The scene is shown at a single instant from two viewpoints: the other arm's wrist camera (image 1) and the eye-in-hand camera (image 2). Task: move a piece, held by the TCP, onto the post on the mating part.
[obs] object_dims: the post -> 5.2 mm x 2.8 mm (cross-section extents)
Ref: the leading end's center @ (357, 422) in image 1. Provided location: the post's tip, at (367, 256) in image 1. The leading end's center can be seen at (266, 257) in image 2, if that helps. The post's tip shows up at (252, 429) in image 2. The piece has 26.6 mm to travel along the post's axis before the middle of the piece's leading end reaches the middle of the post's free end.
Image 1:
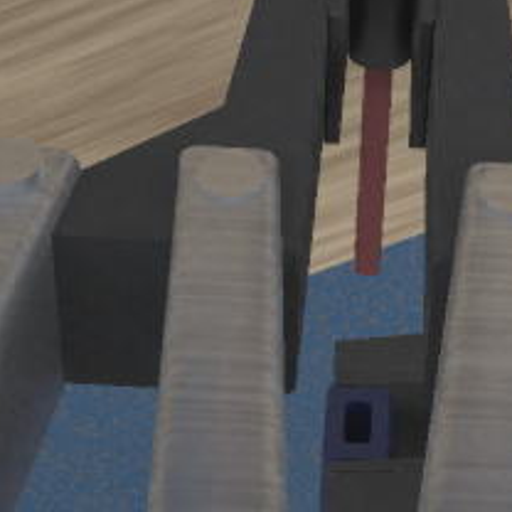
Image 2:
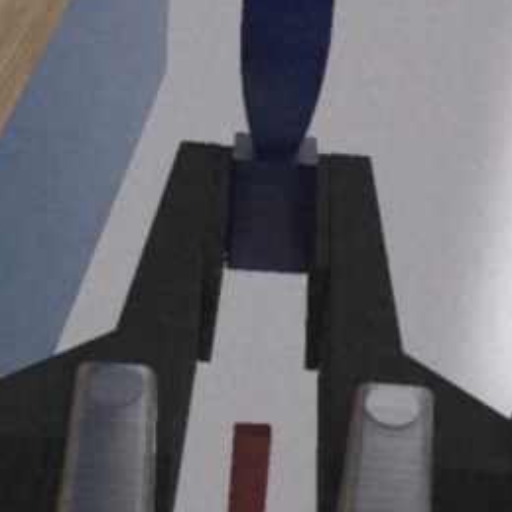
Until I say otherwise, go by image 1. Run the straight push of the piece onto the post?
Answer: Yes. It's lined up and straight, so push it straight on.

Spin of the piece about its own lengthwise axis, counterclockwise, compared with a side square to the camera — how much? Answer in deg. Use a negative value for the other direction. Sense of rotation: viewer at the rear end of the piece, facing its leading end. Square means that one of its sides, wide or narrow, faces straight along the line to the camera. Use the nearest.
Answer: 0
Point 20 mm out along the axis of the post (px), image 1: (360, 383)
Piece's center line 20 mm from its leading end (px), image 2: (278, 111)
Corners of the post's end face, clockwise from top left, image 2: (234, 421), (272, 423), (271, 438), (233, 435)
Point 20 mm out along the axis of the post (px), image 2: (263, 302)
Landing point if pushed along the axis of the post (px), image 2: (252, 429)
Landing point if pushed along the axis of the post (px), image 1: (367, 256)

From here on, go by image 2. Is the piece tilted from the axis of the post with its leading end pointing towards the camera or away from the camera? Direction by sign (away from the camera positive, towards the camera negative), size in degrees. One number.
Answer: 0
